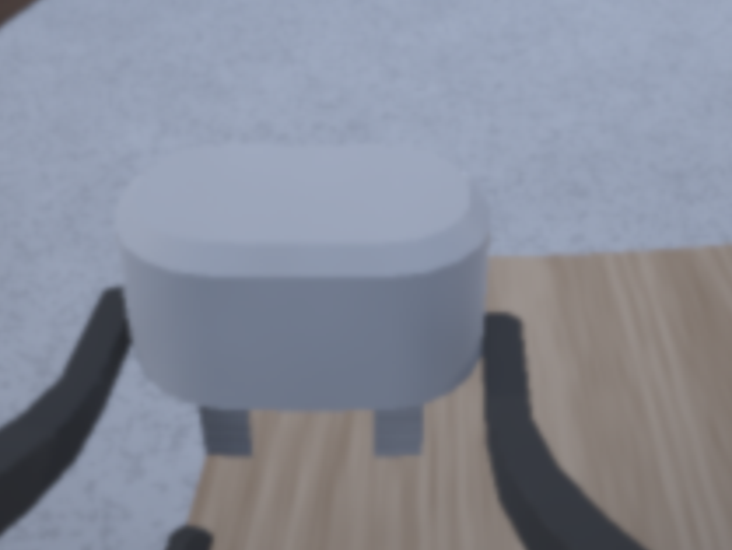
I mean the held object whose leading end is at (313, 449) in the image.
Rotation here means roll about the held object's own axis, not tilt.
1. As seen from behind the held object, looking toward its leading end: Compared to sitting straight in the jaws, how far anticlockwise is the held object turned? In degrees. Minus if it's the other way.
6
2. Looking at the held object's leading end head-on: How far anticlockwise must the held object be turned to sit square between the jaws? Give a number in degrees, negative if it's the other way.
6
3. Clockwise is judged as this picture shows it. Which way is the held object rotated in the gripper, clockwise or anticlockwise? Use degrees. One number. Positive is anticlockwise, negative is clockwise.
6
